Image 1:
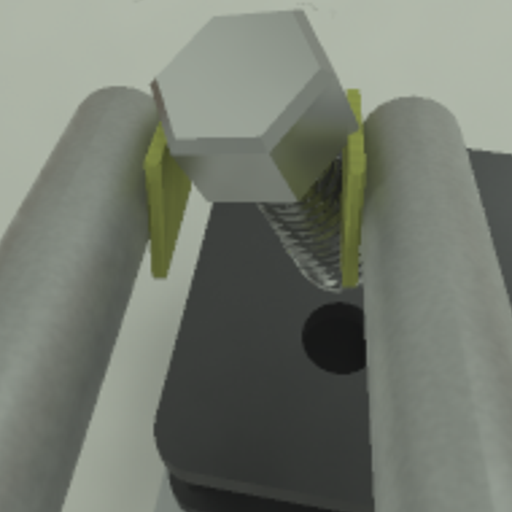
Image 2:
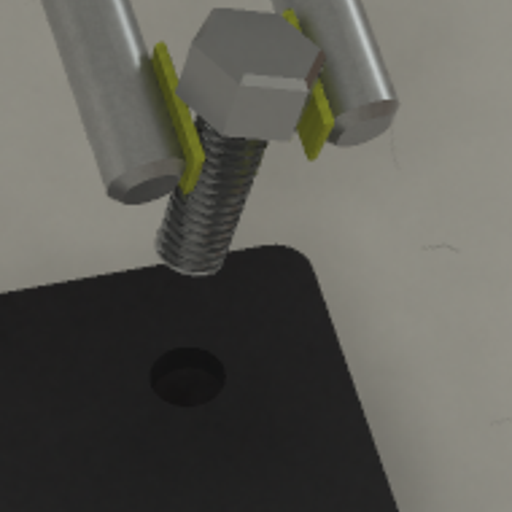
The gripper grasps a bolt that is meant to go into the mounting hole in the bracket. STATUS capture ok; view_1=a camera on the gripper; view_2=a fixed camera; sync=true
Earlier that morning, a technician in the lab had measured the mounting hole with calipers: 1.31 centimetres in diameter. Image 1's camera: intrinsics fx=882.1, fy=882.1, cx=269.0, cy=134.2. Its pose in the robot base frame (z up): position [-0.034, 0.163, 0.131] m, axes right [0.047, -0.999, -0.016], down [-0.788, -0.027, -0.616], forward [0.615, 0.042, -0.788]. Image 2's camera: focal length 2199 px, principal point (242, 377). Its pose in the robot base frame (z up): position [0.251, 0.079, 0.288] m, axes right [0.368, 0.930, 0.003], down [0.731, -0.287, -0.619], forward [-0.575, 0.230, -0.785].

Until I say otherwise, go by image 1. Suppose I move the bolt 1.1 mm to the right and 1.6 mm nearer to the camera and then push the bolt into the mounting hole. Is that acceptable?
No. That move goes the wrong way. Tilt the bolt's upper end 18° to the right and 4° further from the camera, pivoting on its lower end. Move the bolt 1.1 mm to the right and 1.6 mm further from the camera. Then guide it straight in.
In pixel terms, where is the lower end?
(341, 255)
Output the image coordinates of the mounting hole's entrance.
(340, 337)
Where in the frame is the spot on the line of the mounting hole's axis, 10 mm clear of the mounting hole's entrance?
(343, 310)
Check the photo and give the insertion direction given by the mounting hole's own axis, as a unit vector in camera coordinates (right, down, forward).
[0.02, 0.62, 0.79]
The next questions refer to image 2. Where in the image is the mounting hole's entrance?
(187, 376)
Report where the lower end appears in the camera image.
(188, 253)
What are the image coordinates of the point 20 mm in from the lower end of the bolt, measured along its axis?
(222, 157)
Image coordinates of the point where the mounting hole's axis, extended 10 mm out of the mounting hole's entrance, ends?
(186, 339)
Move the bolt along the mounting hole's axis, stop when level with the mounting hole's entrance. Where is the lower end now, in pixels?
(191, 368)
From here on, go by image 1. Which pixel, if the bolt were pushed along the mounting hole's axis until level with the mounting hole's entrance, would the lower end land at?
(333, 345)
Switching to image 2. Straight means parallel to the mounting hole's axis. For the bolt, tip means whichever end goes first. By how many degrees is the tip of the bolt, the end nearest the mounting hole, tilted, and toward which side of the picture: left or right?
16° to the left
